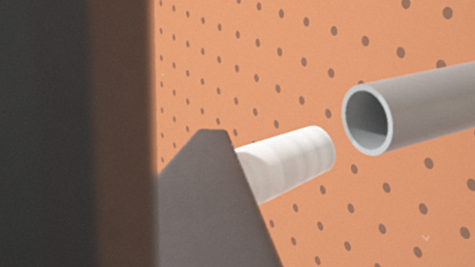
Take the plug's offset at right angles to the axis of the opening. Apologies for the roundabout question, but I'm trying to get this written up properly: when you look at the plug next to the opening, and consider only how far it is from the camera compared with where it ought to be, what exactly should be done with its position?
Move it closer to the camera

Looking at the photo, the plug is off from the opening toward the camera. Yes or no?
No

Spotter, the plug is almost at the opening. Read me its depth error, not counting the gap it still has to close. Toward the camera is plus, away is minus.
-17.3 mm

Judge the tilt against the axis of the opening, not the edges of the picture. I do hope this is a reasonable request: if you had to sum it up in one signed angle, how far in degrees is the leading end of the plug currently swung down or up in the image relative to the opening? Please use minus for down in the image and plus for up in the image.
+5°

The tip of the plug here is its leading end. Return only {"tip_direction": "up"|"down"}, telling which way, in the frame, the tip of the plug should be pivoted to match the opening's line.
{"tip_direction": "down"}

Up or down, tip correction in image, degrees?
Down 5°

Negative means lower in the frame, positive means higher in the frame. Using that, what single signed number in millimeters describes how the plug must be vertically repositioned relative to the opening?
+4.0 mm

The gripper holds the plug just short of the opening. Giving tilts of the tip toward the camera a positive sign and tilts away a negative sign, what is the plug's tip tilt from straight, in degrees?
-5°
